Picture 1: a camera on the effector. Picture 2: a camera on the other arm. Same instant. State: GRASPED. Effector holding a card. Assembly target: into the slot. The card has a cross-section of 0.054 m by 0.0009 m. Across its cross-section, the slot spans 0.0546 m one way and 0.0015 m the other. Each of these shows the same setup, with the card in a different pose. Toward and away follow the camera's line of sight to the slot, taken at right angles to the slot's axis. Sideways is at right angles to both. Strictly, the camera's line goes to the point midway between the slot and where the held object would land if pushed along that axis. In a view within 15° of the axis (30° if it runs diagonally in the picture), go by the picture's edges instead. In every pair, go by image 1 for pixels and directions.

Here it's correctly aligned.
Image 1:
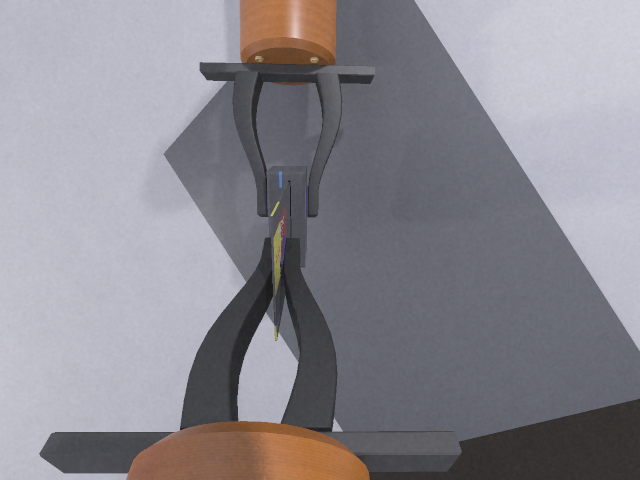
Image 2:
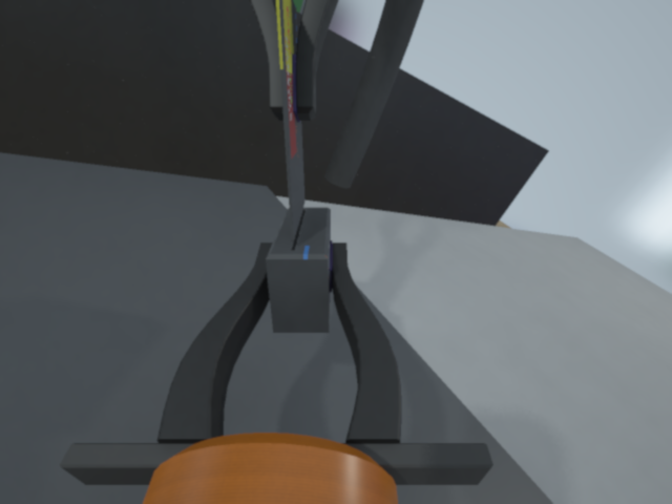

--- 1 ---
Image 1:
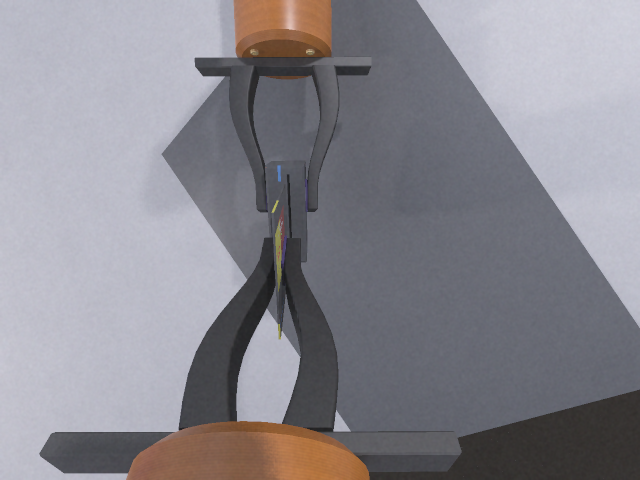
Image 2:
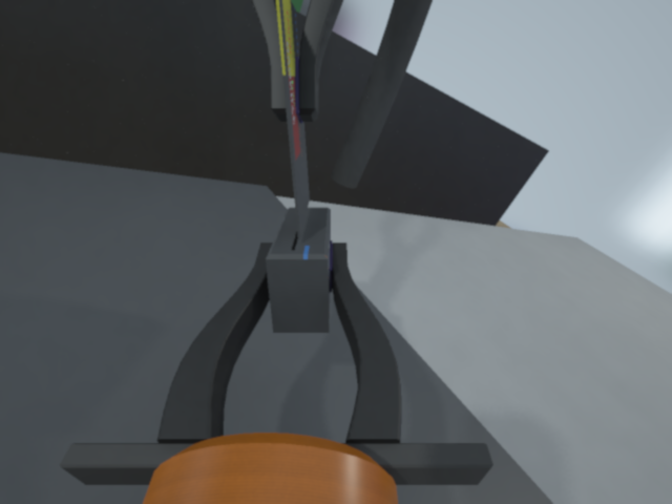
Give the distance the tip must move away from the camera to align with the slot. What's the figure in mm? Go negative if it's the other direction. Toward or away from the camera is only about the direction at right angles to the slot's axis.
-5.4
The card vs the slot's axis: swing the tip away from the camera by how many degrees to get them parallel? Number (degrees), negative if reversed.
-2.0
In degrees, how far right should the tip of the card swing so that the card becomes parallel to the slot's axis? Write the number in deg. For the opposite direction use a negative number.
1.3
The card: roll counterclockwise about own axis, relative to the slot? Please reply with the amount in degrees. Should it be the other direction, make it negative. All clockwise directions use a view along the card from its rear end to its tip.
-0.1
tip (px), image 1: [286, 226]
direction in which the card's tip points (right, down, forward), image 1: [-0.05, -0.31, 0.95]

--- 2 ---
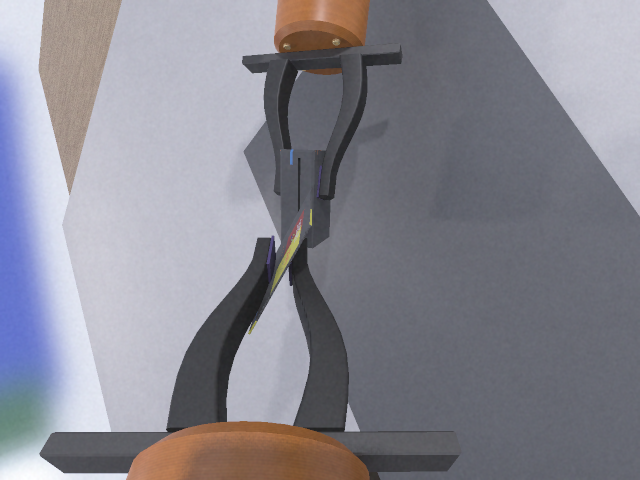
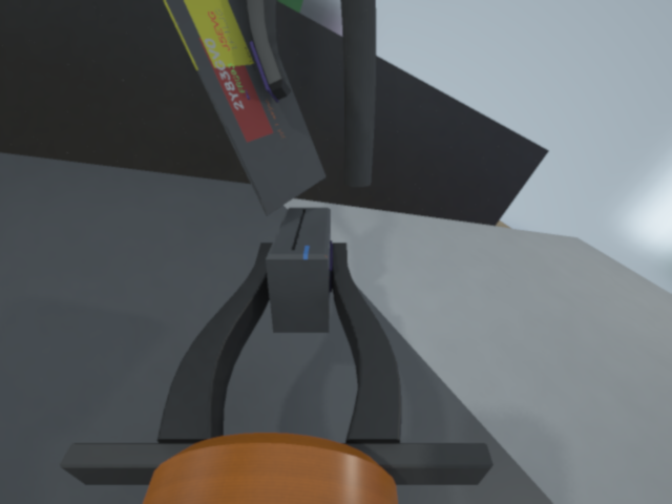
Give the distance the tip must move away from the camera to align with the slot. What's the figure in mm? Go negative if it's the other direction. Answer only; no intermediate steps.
-4.8
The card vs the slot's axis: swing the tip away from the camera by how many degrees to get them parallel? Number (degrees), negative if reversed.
-18.2
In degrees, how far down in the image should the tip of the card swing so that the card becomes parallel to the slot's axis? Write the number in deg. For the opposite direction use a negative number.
11.4
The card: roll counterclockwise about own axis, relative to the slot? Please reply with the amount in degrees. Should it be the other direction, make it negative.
-28.2
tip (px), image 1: [292, 224]
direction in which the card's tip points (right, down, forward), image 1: [-0.02, -0.34, 0.94]

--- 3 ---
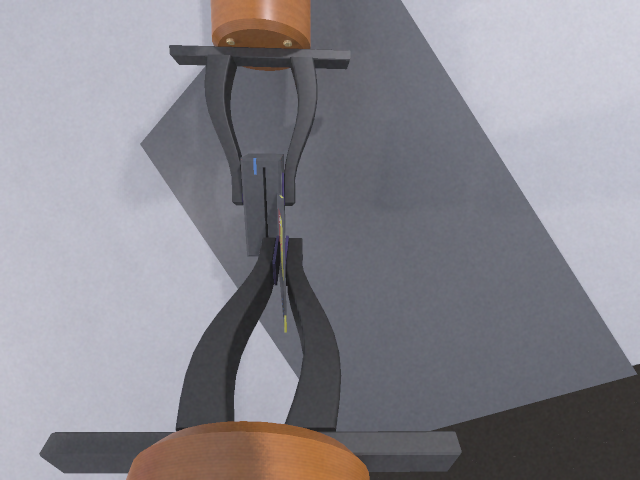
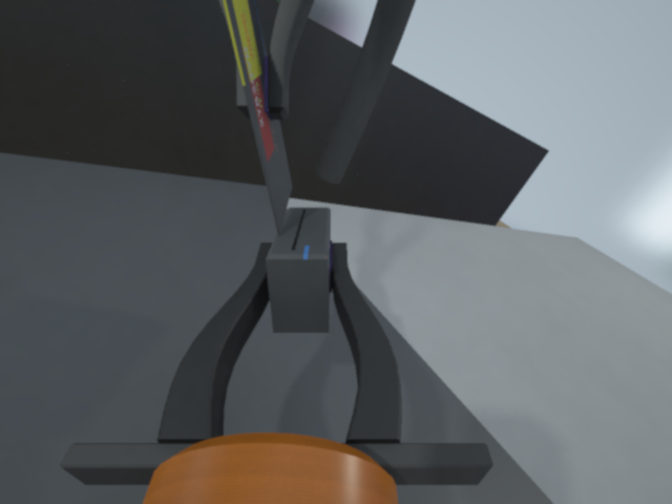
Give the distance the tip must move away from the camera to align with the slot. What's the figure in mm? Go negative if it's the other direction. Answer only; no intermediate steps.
-10.8
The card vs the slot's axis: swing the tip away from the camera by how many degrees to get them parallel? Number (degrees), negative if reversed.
-10.6
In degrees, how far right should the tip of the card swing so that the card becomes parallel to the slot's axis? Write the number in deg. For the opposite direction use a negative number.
2.5
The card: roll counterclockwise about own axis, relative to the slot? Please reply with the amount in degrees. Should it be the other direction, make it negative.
0.0
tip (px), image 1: [278, 234]
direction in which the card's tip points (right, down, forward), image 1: [-0.15, -0.20, 0.97]

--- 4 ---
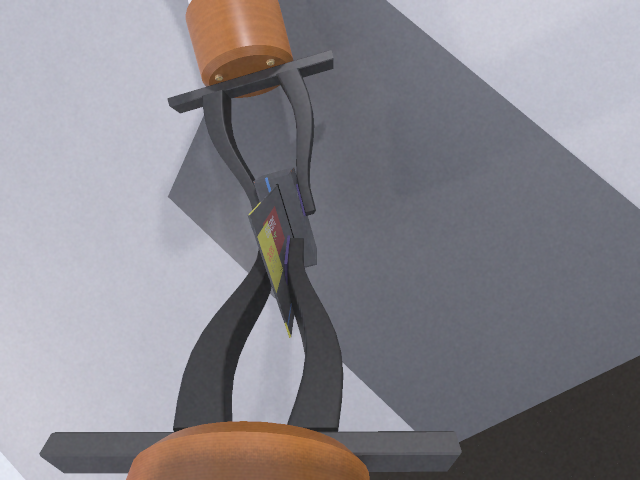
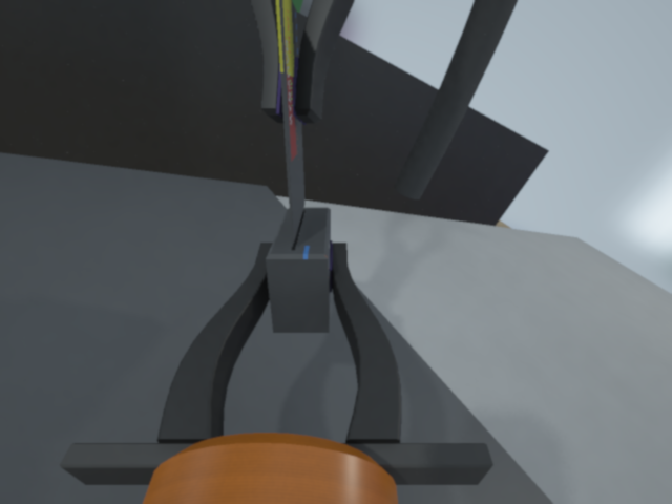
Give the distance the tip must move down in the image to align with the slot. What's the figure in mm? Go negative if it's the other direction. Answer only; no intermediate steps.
-0.1
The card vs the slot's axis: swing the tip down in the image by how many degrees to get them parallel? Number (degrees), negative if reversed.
0.0
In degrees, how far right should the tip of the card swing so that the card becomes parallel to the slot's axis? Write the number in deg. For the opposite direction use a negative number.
0.0
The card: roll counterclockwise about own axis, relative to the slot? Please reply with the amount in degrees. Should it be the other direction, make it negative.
0.0
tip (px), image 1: [288, 226]
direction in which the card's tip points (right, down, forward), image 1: [-0.01, -0.32, 0.95]

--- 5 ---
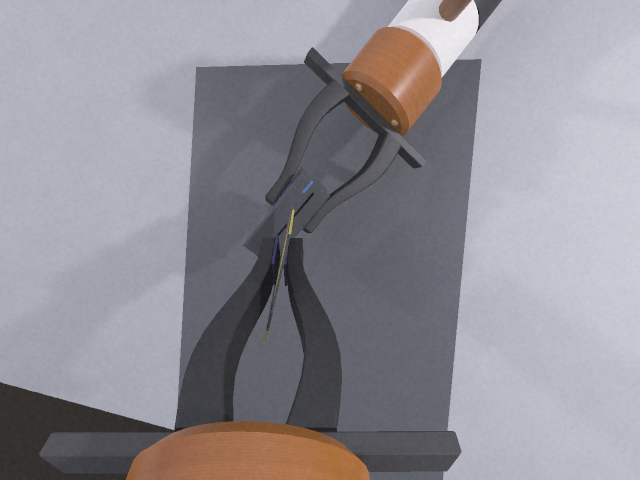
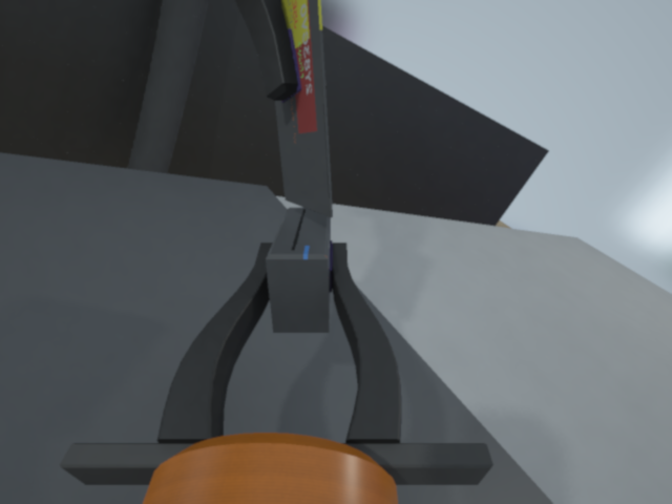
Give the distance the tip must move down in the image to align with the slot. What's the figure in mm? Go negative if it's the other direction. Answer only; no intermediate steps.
8.1
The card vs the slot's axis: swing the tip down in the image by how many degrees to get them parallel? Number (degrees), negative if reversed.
7.2
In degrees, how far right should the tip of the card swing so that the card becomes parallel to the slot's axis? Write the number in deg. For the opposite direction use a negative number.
-2.2
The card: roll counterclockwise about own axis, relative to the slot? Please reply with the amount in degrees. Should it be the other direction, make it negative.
26.6
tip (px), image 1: [289, 216]
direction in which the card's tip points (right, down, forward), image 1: [-0.02, -0.45, 0.89]
